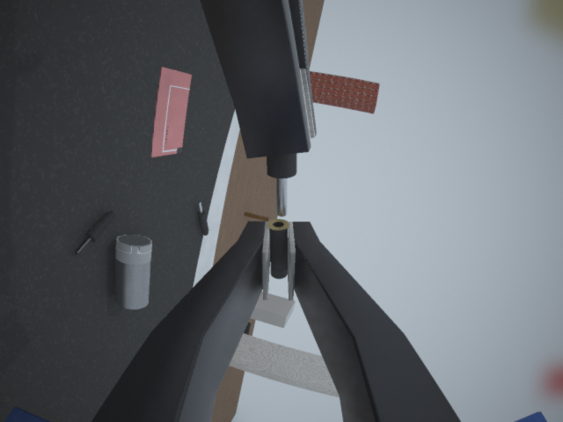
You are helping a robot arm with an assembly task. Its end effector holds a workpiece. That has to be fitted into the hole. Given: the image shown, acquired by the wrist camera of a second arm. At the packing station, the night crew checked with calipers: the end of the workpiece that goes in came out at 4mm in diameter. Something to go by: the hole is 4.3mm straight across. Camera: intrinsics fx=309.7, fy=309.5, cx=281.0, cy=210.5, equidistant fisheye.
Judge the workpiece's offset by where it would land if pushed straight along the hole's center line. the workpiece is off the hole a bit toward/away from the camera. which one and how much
away, 5.5 mm

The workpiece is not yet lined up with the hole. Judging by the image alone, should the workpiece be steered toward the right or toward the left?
Toward the left

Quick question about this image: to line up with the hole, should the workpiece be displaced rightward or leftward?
It should be displaced leftward.

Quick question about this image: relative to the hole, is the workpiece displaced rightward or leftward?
It's displaced rightward.
